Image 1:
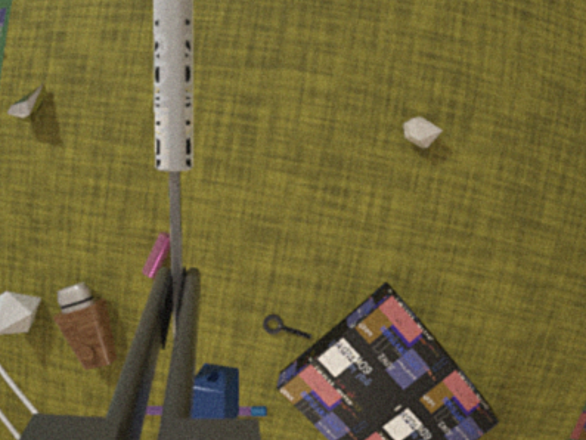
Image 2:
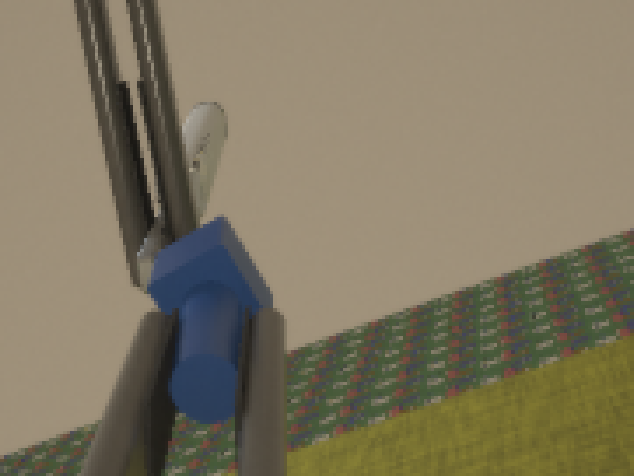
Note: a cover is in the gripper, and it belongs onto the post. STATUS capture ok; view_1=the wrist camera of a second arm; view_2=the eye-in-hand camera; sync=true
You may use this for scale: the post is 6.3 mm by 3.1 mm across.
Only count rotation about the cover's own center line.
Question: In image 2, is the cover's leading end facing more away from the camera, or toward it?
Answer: Away

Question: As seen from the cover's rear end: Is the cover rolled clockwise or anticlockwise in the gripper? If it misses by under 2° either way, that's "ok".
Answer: Anticlockwise

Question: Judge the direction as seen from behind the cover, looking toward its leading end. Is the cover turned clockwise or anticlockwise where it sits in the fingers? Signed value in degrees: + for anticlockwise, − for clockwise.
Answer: +28

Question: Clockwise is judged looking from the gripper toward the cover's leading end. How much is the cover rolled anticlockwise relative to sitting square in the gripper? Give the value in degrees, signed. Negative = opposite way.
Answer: +28

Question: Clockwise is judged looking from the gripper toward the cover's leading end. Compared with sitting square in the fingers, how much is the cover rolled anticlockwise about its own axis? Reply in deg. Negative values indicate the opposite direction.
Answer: +28
